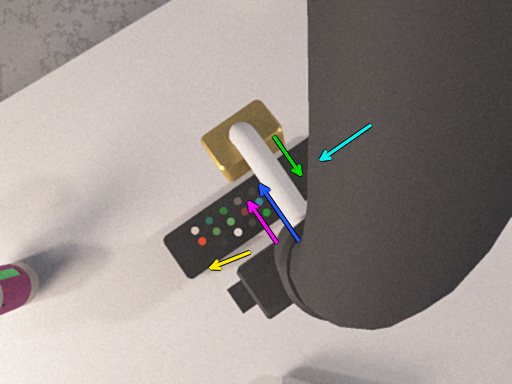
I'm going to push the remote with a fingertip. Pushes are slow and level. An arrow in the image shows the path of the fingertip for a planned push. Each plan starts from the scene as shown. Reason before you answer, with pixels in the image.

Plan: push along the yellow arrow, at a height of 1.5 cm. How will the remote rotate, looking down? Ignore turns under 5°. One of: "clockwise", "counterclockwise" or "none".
Center of mass: [255, 204]
Path: [249, 252] to [211, 267]
Looking along the push, its line passes 3.9 cm left of the center of mass.
The fingertip meets that side 77° from head-on, so it slides along it, and the force ends up near the center of mass.
Answer: none

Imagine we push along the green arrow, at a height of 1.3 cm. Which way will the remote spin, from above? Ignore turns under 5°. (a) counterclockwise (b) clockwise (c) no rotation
Center of mass: [255, 204]
Path: [274, 137] to [300, 174]
Looking along the push, its line passes 5.1 cm left of the center of mass.
Pushing on the left turns it clockwise.
Answer: b
